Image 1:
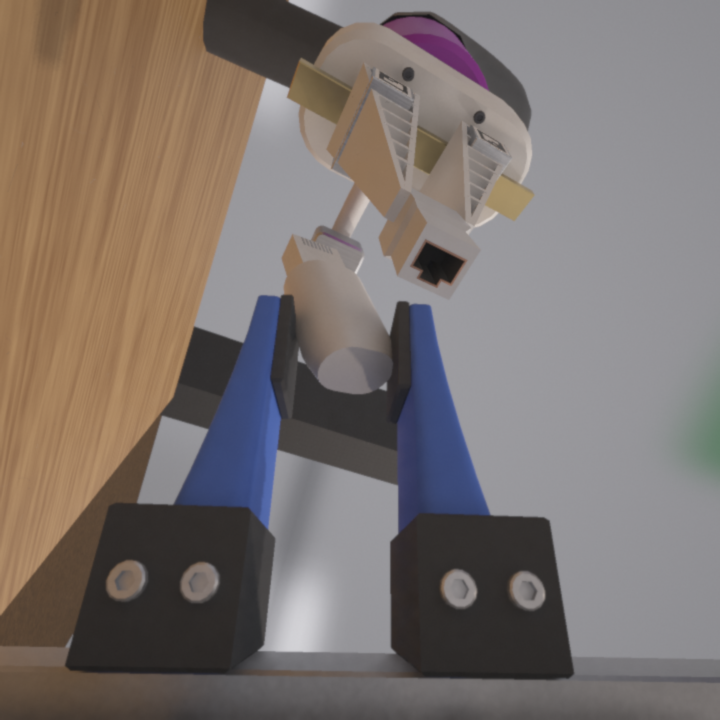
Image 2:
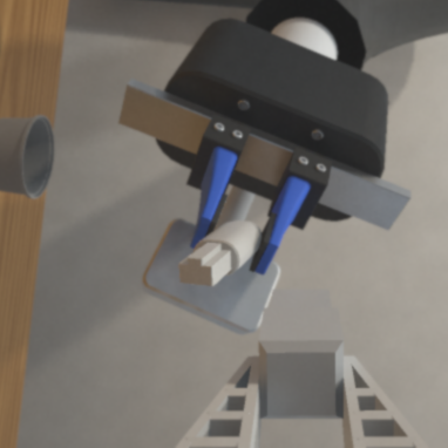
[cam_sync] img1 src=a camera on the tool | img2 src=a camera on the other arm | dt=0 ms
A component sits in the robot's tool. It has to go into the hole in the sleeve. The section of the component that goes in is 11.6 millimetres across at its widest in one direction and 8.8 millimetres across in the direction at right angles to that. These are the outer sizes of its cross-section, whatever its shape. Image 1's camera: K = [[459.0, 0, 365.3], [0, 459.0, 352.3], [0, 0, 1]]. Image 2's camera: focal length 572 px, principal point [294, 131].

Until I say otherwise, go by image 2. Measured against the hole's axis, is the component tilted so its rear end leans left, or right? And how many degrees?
right, 15°

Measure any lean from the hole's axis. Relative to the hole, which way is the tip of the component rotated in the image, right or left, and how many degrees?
Left, 15 degrees

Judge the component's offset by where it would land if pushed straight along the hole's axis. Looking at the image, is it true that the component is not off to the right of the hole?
Yes

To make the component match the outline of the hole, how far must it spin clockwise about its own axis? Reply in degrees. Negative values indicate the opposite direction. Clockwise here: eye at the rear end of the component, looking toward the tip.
-1

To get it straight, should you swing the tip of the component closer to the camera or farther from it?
closer

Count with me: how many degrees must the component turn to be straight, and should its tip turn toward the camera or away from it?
8 degrees, toward the camera.
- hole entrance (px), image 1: [438, 263]
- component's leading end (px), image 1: [309, 253]
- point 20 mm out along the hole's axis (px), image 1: [455, 293]
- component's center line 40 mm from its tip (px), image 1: [354, 366]
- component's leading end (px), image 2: [195, 275]
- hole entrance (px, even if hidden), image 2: [301, 315]
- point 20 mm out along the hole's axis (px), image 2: [300, 290]
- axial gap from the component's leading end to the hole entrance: 11.1 mm
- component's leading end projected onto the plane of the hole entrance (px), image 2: [188, 287]
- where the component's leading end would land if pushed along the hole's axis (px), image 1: [311, 238]

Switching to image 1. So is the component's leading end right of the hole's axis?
no

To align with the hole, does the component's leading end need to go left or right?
right
